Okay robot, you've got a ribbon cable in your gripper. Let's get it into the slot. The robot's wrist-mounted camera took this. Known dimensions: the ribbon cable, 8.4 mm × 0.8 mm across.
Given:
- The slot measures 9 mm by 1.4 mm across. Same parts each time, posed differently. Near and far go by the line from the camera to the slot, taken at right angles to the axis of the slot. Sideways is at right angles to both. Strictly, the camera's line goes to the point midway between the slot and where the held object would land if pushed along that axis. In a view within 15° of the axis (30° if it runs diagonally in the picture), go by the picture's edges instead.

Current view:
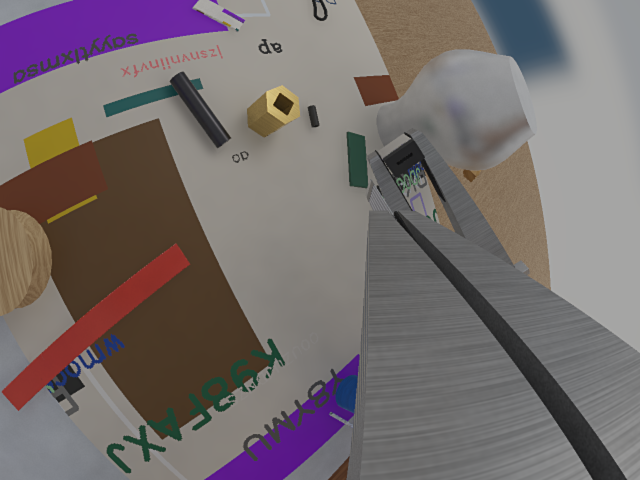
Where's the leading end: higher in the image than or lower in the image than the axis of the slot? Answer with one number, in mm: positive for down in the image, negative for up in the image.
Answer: 14
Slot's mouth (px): x=404, y=159
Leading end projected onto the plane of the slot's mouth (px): x=367, y=185
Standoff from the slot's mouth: 3 mm

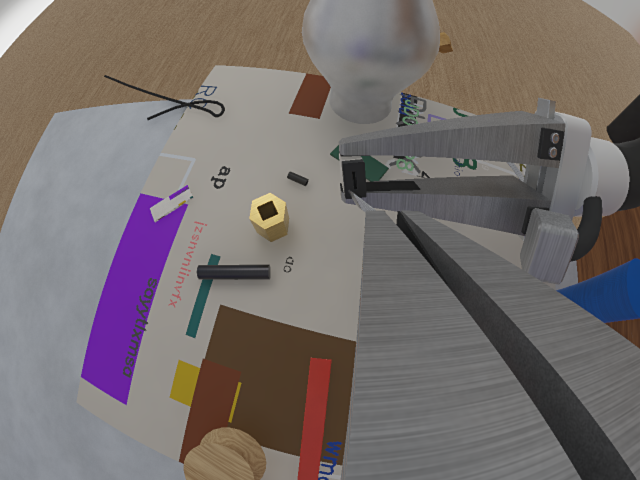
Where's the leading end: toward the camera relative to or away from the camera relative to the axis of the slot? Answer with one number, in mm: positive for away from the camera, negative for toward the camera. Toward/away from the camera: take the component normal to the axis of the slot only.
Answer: 7
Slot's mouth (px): x=354, y=180
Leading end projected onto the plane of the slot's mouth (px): x=352, y=196
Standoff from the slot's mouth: 1 mm

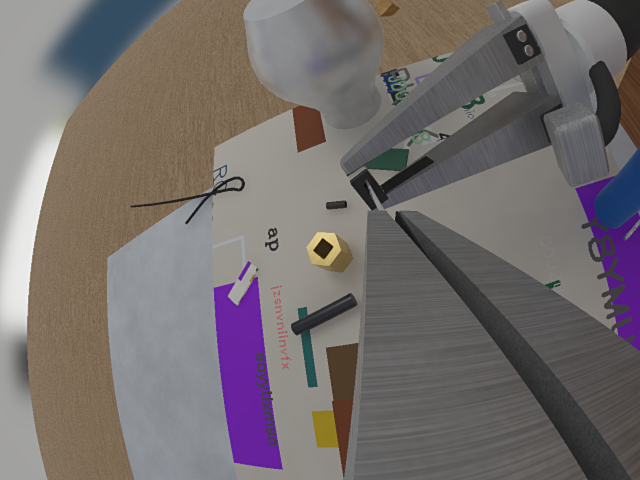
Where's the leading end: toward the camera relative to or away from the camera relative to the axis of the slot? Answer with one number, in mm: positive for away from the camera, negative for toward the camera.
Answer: -2
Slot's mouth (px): x=369, y=191
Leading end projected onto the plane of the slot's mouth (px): x=368, y=187
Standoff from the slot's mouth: 0 mm

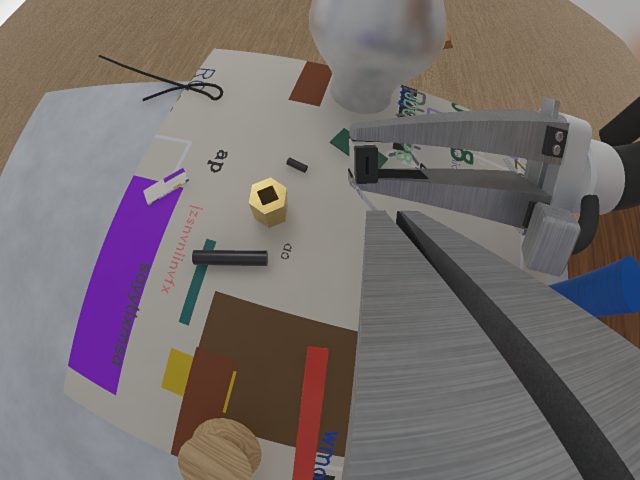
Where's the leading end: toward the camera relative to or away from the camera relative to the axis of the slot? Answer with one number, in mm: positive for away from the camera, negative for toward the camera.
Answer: 5
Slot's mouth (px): x=367, y=166
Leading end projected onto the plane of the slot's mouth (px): x=353, y=184
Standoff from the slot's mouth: 2 mm

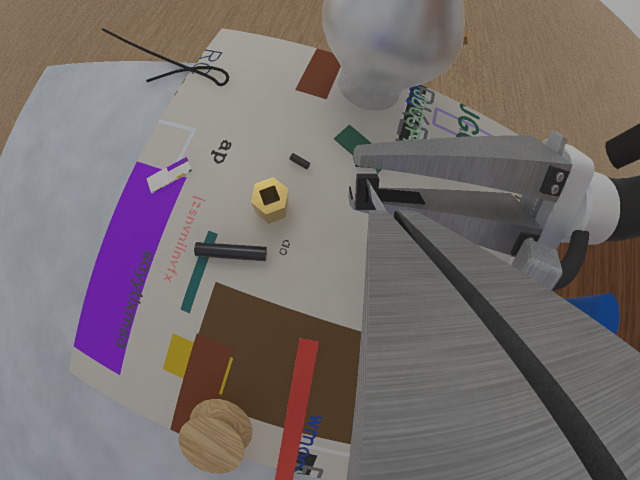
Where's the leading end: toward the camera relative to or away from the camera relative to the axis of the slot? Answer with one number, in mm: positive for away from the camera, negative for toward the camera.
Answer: -4
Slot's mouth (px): x=367, y=194
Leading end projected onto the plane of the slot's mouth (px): x=367, y=186
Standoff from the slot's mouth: 1 mm

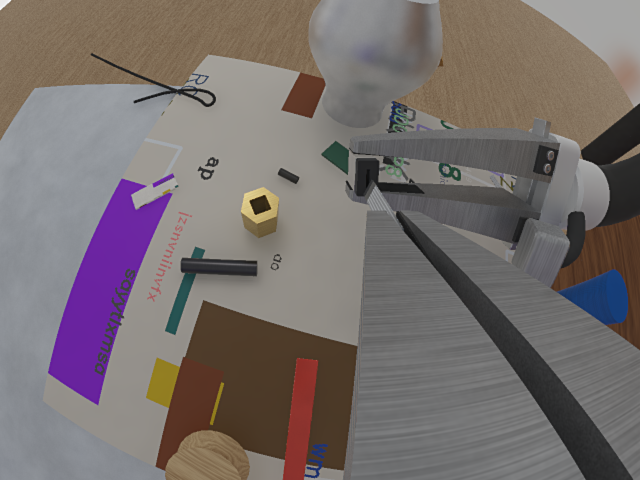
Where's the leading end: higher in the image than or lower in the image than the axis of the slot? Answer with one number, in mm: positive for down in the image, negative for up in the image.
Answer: 4
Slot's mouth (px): x=368, y=178
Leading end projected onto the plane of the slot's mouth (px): x=367, y=186
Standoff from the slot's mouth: 2 mm

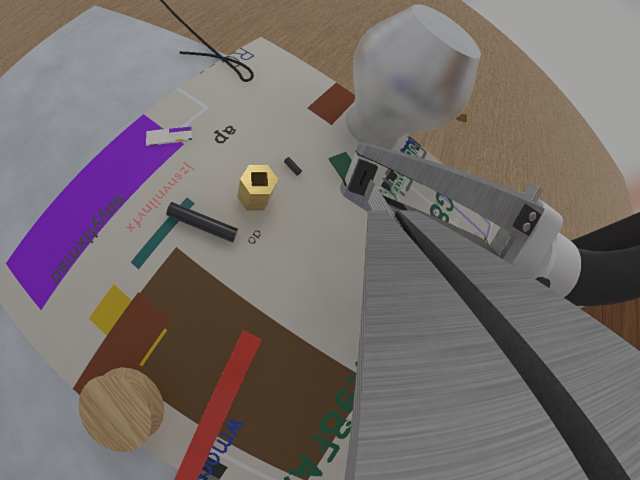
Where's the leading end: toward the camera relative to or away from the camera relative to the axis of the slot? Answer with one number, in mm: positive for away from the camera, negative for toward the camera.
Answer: 0
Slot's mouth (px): x=363, y=178
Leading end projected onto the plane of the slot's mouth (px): x=363, y=178
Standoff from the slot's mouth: 16 mm

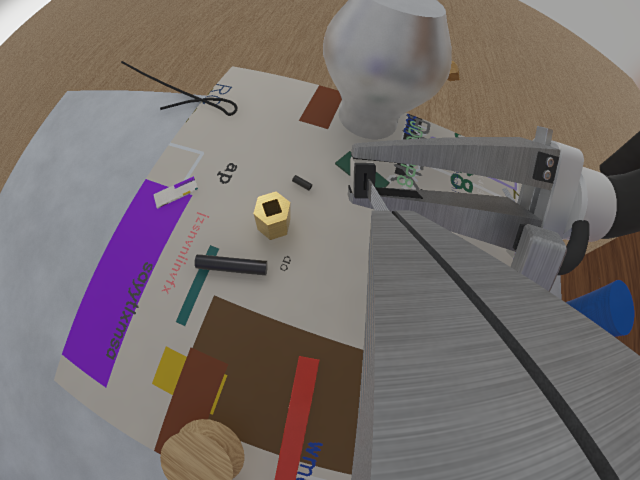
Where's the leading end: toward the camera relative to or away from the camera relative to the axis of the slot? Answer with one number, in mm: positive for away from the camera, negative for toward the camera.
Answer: 0
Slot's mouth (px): x=365, y=181
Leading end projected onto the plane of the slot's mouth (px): x=365, y=181
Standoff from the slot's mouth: 10 mm
